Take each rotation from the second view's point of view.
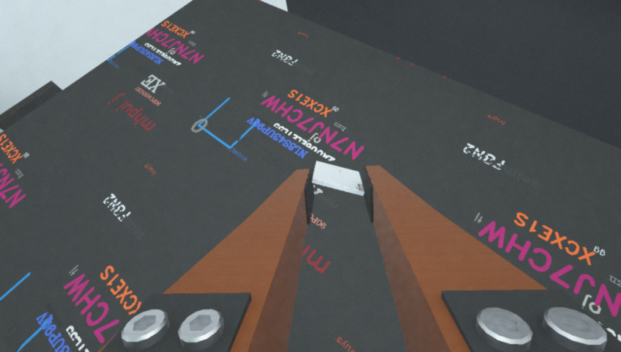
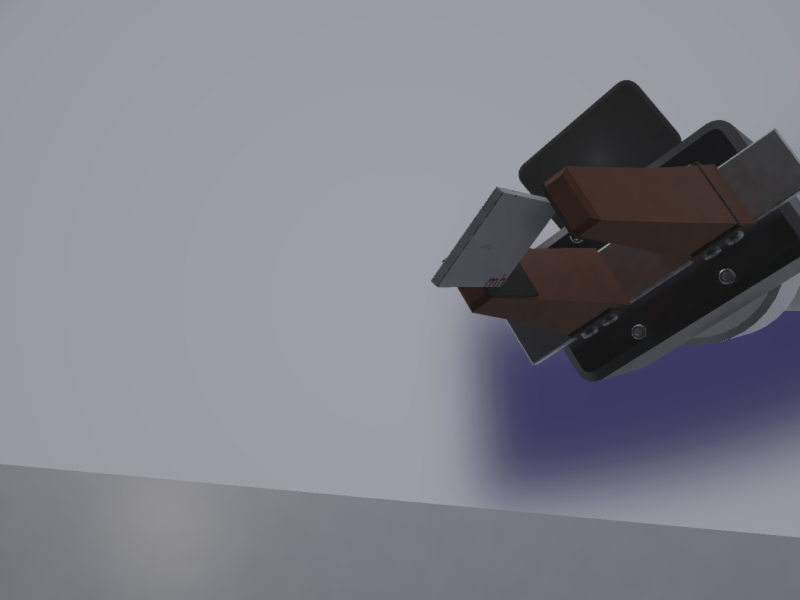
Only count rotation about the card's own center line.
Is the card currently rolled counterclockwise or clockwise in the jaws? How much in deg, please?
counterclockwise, 18.0 deg
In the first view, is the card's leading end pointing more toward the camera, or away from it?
away
